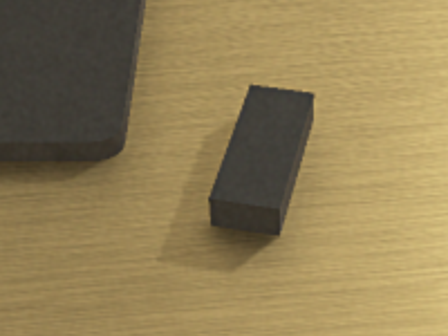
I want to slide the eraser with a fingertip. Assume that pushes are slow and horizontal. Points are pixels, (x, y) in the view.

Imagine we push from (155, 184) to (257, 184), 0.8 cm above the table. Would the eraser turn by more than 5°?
Yes
